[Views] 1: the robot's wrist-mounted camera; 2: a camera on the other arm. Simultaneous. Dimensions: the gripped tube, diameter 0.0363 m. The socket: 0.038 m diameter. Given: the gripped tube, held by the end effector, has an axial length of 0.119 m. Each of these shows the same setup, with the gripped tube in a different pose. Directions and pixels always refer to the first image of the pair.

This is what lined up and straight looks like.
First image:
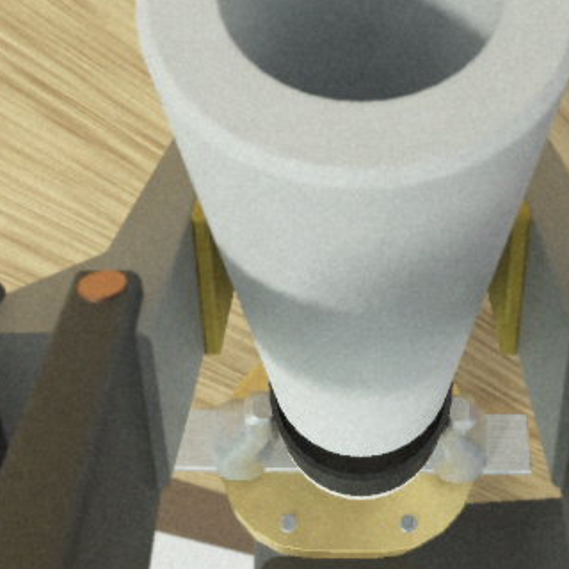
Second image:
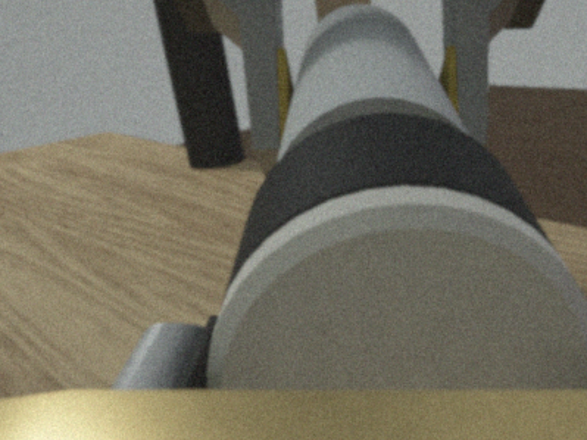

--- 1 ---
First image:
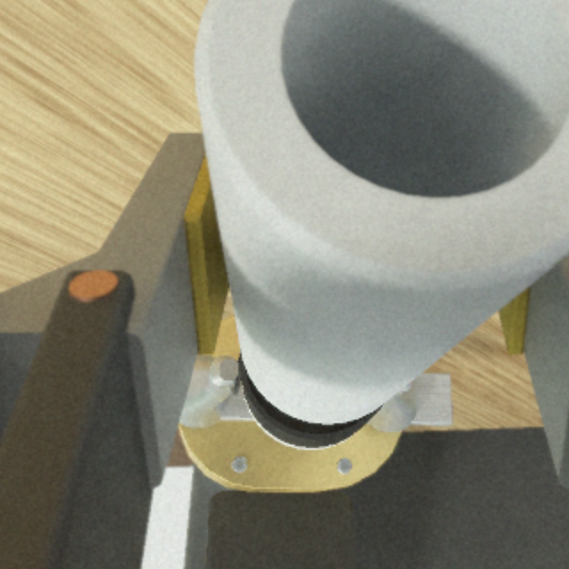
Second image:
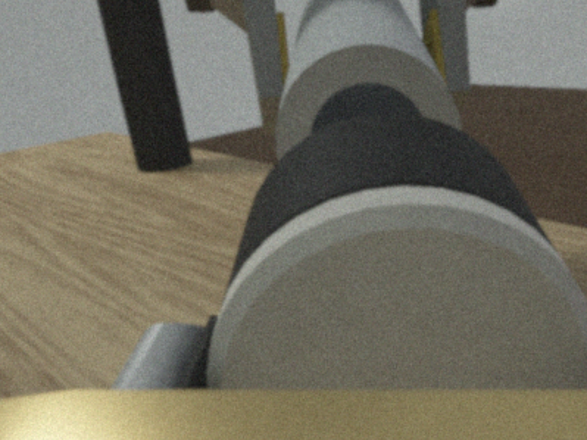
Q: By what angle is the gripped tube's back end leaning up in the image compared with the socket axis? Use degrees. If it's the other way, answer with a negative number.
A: -1.3
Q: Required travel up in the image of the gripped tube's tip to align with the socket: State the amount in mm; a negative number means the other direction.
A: 3.0
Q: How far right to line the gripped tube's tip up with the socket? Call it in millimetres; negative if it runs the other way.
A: 0.9
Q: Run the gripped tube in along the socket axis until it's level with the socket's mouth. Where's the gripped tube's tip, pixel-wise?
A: (315, 368)
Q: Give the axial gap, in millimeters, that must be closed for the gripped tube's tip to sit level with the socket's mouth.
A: 47.0 mm

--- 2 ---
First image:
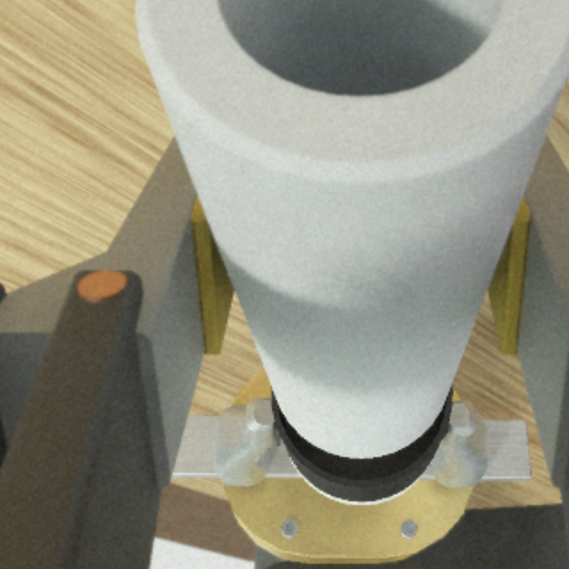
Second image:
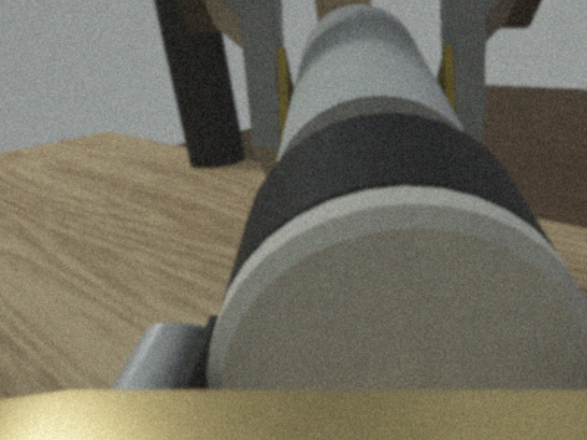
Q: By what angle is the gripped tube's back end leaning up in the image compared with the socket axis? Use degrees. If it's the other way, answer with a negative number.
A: 0.0
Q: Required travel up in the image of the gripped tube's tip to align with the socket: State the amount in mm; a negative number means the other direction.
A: -0.3
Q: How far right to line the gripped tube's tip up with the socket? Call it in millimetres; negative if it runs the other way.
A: 0.2
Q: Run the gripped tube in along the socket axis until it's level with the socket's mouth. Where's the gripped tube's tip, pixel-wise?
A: (361, 388)
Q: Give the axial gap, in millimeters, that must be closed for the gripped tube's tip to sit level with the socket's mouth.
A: 21.0 mm

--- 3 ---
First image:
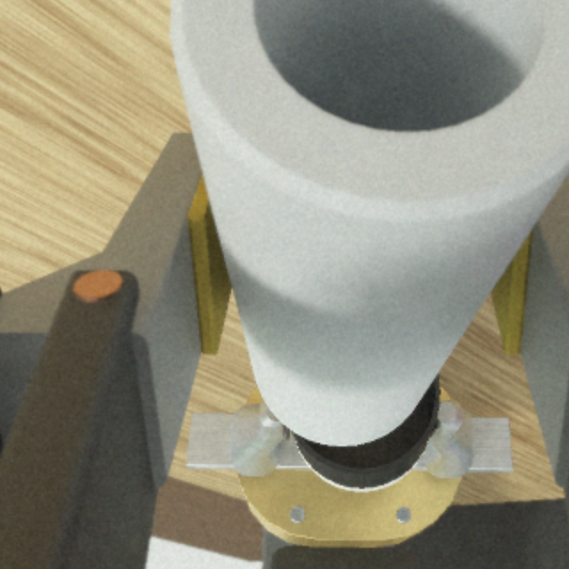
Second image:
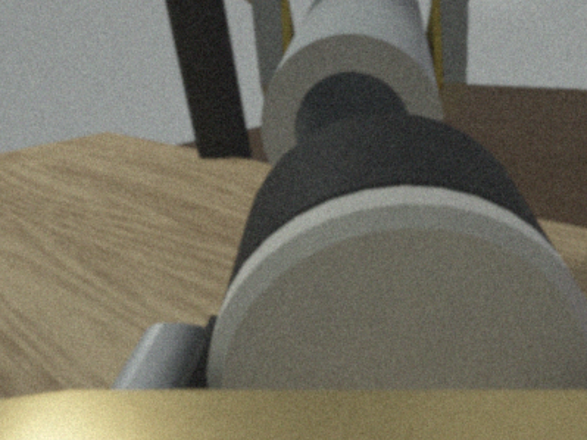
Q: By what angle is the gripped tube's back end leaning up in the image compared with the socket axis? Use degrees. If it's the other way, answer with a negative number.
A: -2.4
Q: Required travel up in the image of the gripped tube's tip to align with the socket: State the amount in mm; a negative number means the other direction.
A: 4.2
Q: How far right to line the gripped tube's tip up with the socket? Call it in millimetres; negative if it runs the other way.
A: 4.0
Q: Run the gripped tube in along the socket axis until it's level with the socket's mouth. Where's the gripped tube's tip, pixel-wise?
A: (346, 407)
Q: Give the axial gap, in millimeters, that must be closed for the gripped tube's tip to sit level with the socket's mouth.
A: 51.6 mm

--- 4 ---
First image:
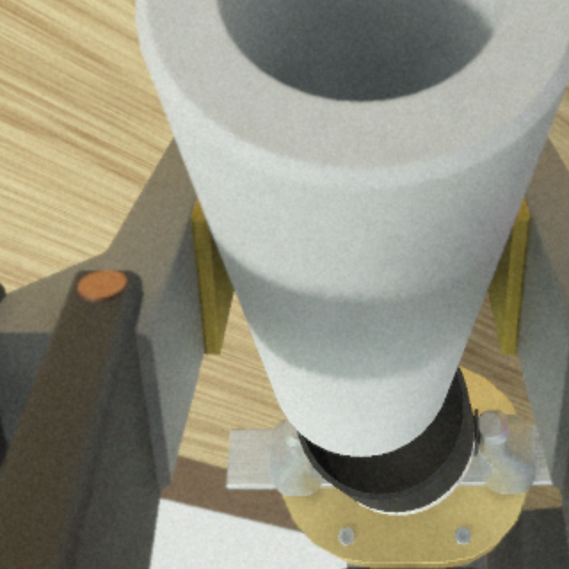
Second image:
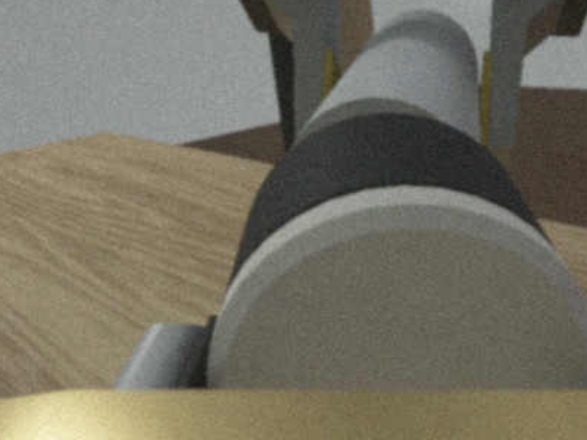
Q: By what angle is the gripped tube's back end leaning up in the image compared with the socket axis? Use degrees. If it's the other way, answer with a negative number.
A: 0.0
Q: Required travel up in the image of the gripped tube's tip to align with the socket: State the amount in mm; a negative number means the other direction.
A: -2.5
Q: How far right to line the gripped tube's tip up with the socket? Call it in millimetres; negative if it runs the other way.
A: -0.2
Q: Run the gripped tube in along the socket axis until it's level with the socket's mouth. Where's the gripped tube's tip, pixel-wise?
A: (381, 394)
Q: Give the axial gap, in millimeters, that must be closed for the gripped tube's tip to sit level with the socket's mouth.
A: 29.8 mm
